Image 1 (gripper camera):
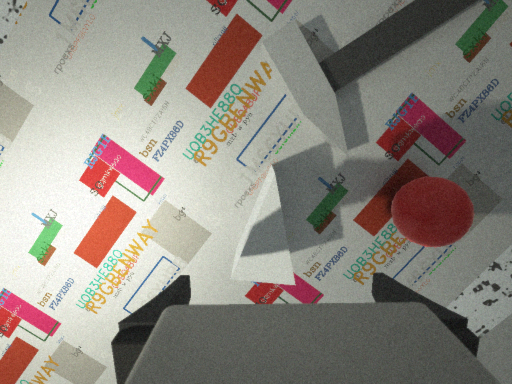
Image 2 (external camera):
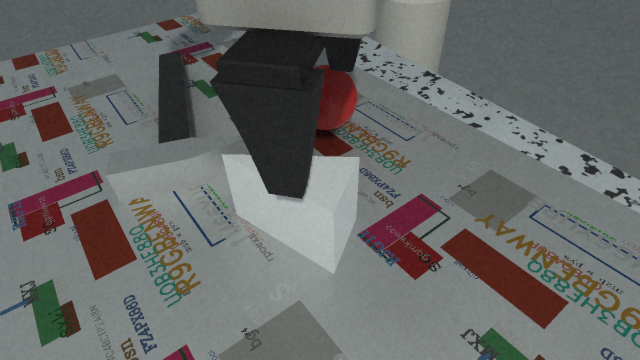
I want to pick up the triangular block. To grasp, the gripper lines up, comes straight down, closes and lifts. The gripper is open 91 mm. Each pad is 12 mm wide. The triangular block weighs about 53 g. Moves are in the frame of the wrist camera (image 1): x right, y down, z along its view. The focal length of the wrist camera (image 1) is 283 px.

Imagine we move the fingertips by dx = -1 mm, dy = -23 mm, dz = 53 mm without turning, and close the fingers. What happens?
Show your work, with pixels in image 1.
Open fingertips: (207, 227) and (339, 225)
Their height above the table: 16 mm
Way in: clear.
The fingers overlap it by 29 mm from their tips.
Width at the pads: 30 mm
Once gripped, the pads press on it about 15° from head-on.
Weight: about 53 g
Center of mass: (265, 234), 4 mm horizontally from the middle of where it's gripped
The pads can hold that.
Answer: It's held firmly, and lifts cleanly.

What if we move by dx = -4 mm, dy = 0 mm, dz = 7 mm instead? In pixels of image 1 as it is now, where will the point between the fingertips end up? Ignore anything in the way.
(271, 280)

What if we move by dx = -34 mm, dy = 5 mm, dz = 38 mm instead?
(222, 273)

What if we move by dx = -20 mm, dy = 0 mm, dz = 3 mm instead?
(240, 282)

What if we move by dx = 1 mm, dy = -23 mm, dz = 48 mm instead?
(276, 226)
